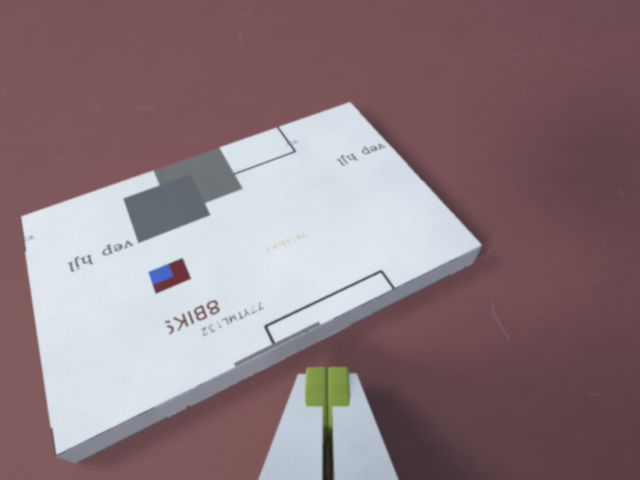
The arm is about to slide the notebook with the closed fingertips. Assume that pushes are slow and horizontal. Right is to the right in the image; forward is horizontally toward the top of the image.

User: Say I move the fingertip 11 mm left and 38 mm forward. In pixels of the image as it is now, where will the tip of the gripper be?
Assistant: (294, 279)

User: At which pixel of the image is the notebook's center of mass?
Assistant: (245, 240)

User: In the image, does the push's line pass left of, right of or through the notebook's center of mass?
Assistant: Right of it

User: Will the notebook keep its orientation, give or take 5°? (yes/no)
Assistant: no

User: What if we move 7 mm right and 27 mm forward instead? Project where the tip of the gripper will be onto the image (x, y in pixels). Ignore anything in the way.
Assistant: (348, 306)

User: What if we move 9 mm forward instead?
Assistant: (327, 361)

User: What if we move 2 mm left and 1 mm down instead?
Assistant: (320, 392)
